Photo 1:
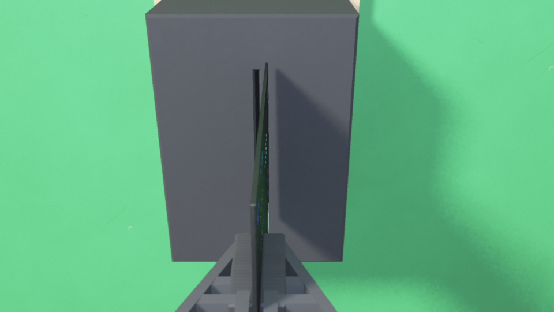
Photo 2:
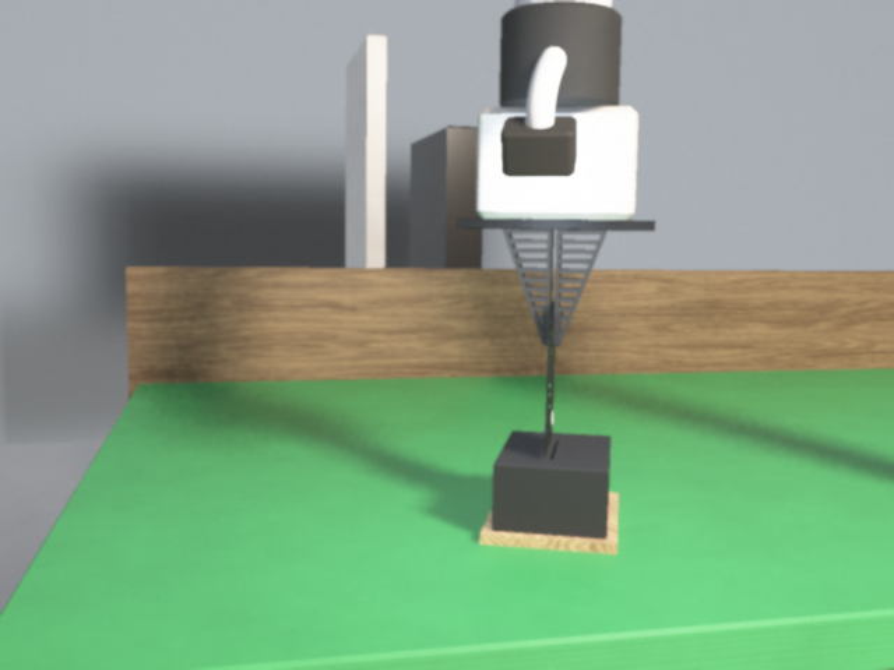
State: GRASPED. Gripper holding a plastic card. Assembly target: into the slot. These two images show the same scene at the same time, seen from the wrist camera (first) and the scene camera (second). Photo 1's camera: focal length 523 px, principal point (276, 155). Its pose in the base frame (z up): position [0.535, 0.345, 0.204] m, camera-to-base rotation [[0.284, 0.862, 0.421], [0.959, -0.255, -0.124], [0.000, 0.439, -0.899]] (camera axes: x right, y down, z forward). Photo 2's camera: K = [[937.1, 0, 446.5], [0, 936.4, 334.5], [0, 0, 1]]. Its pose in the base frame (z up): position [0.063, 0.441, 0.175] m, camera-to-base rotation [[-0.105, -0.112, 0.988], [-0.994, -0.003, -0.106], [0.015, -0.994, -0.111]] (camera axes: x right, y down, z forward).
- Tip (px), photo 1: (267, 143)
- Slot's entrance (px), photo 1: (258, 149)
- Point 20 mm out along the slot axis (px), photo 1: (256, 178)
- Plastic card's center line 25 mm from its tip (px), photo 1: (265, 178)
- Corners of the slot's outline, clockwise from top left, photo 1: (254, 73), (259, 73), (261, 216), (257, 216)
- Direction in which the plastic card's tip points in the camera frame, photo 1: [0.01, -0.42, 0.91]
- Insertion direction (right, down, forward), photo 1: [0.00, -0.44, 0.90]
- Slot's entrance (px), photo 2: (554, 448)
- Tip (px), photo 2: (548, 445)
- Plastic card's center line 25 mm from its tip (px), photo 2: (549, 403)
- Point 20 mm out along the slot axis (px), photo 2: (554, 416)
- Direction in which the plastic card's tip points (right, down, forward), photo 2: [-0.02, 0.99, 0.13]
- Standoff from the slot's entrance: 3.0 mm
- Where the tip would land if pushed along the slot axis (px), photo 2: (548, 450)
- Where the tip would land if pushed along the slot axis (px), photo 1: (267, 139)

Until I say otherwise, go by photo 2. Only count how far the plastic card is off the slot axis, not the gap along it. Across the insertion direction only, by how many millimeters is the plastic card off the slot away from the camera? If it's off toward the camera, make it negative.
-3.6 mm

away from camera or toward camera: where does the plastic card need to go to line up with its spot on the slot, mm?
away from camera, 3.6 mm

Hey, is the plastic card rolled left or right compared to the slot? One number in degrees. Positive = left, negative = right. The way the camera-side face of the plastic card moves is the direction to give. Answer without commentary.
0.0

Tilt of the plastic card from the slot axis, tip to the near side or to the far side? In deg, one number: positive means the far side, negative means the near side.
1.1

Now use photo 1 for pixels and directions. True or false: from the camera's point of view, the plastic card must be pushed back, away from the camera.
True

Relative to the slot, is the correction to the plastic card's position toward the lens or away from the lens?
Away from the lens

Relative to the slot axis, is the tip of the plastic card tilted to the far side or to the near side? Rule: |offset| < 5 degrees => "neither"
neither
